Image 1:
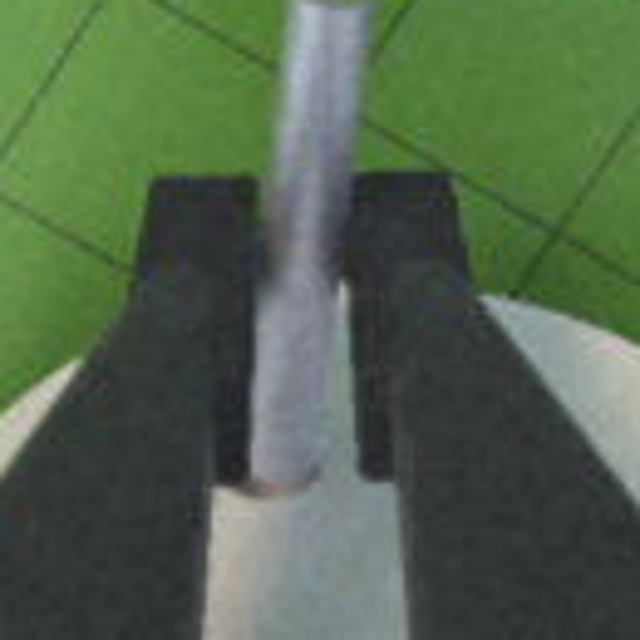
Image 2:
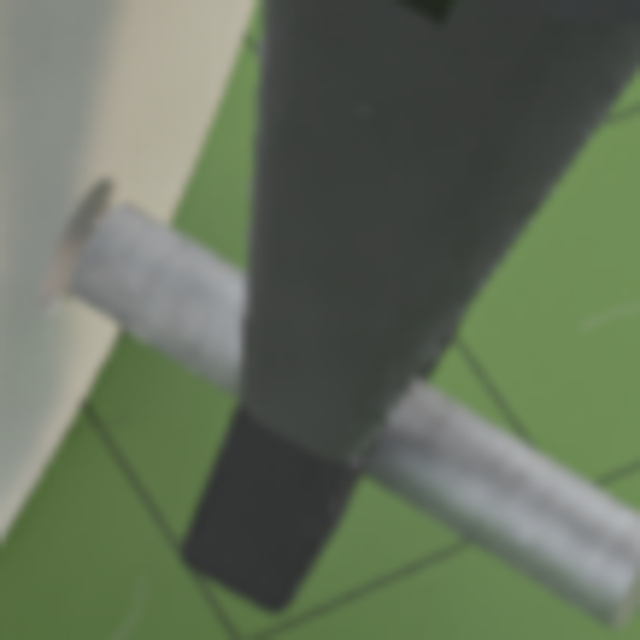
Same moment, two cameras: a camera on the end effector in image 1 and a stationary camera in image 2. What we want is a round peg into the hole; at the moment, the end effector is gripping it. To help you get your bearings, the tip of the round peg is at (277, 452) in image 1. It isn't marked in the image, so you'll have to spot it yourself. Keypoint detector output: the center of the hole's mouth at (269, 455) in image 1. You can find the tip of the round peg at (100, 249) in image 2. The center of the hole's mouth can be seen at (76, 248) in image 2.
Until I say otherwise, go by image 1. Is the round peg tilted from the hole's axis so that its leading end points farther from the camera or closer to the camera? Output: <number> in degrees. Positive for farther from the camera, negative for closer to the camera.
-0.2
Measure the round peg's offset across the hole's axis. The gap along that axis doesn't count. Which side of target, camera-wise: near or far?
Near.
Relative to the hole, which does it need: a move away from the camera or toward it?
away
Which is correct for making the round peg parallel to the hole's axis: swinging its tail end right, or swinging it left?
left
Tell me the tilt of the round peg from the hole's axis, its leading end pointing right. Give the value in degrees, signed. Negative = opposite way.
-7.0
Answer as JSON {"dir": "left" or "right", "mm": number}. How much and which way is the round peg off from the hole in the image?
{"dir": "right", "mm": 0.7}
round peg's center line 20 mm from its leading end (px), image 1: (303, 235)
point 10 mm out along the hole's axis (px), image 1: (268, 349)
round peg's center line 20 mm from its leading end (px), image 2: (355, 405)
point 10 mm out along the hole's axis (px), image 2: (211, 312)
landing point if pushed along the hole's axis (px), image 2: (73, 236)
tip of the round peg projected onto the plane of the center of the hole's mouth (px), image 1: (277, 474)
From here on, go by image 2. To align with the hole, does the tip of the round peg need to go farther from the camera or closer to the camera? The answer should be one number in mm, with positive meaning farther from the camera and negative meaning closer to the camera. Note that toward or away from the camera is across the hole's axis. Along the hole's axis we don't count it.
2.2
